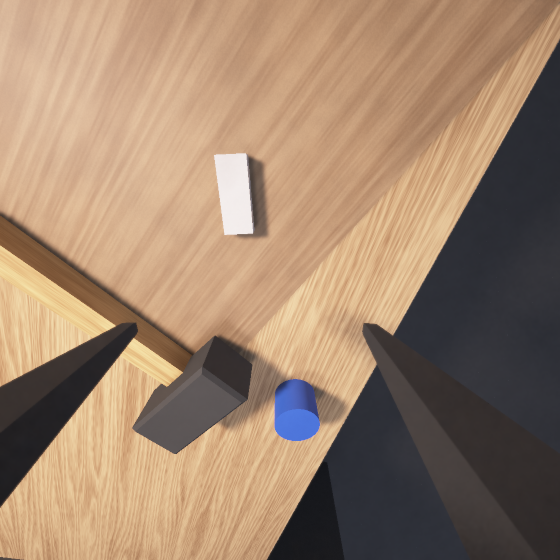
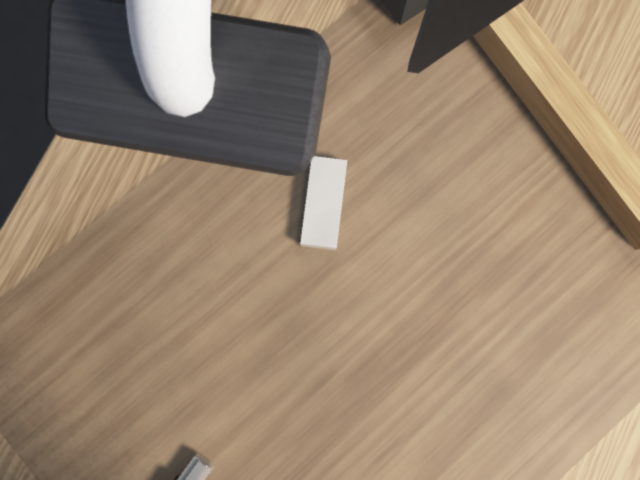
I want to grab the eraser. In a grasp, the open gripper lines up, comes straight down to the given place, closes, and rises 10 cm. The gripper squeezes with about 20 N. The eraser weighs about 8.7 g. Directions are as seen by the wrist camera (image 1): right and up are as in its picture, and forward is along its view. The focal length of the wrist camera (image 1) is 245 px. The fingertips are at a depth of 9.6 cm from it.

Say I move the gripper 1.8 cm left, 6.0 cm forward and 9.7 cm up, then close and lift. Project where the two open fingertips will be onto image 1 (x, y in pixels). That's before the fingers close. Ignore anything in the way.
(164, 155) and (303, 157)

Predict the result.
It's held firmly, and lifts cleanly.

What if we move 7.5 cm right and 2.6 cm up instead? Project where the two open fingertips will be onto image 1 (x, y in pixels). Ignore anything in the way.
(331, 260) and (554, 261)

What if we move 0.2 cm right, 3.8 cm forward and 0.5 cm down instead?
(182, 322) and (343, 323)
